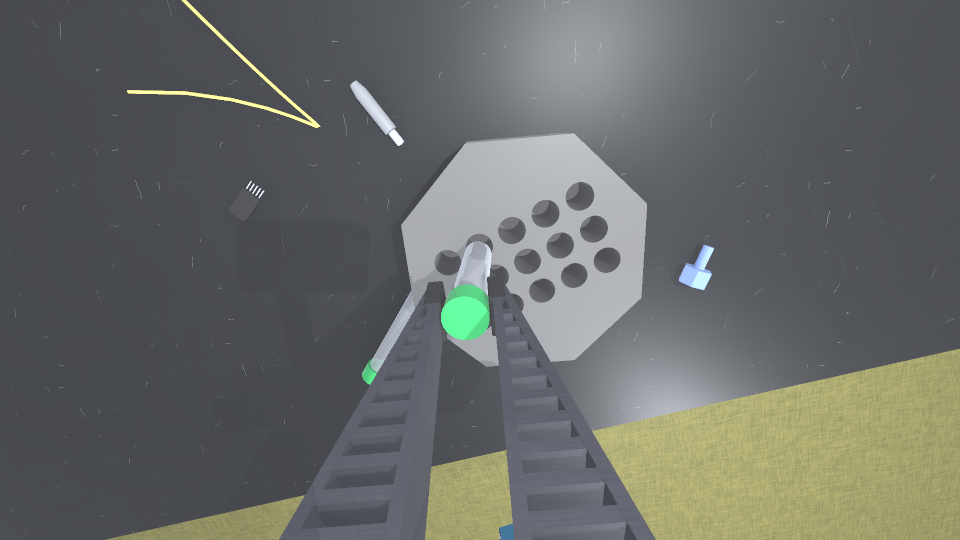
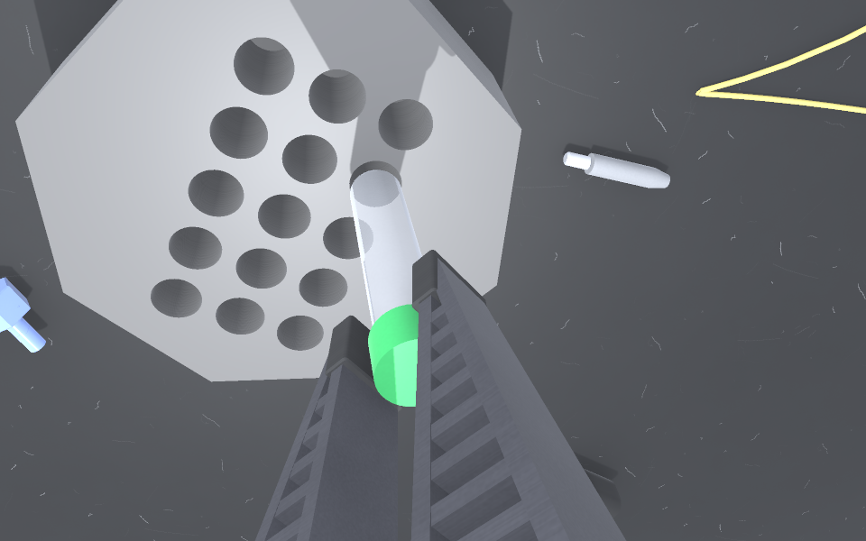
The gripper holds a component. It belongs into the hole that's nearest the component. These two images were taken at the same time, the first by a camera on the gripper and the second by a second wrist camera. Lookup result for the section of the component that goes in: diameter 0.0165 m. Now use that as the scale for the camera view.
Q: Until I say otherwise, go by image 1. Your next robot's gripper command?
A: Swing the component's back end 3 deg right, pivoting on its tip. Shift the component 1 mm right and 2 mm toward the camera. Then push it straight in.

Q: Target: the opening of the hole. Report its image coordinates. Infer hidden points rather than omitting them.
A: (479, 247)

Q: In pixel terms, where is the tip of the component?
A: (478, 253)

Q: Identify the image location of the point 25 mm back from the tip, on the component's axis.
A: (475, 267)

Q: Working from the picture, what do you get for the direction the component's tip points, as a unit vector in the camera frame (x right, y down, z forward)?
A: [0.06, -0.35, 0.94]

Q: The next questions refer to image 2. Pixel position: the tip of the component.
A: (375, 191)

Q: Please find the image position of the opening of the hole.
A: (375, 184)

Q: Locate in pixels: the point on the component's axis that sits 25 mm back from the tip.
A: (384, 231)

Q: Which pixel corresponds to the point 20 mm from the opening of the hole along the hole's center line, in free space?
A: (379, 216)

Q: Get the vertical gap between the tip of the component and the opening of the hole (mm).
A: 8

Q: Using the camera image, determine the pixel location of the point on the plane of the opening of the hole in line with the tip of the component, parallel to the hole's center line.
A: (373, 179)

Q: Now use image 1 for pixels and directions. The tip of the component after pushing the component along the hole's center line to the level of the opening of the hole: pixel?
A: (478, 249)

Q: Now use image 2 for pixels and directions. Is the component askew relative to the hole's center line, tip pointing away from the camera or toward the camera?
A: Away

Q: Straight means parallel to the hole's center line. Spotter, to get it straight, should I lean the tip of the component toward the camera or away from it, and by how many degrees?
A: Toward the camera, 2°

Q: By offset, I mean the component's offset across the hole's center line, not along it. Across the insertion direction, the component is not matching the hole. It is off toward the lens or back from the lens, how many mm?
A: Toward the lens, 2 mm.

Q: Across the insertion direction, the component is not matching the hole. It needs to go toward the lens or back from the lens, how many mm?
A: Back from the lens, 2 mm.
